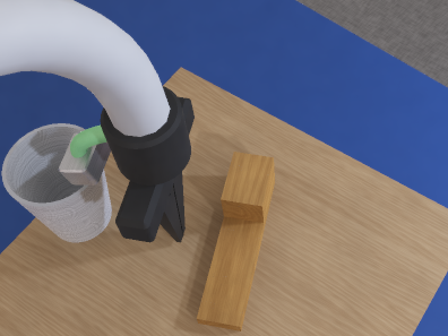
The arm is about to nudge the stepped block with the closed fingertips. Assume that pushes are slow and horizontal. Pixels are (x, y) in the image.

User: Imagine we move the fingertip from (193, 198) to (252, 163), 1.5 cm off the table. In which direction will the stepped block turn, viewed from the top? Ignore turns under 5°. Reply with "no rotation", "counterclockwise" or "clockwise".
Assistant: clockwise

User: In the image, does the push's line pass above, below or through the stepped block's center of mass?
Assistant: Above it

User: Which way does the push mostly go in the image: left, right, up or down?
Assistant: right
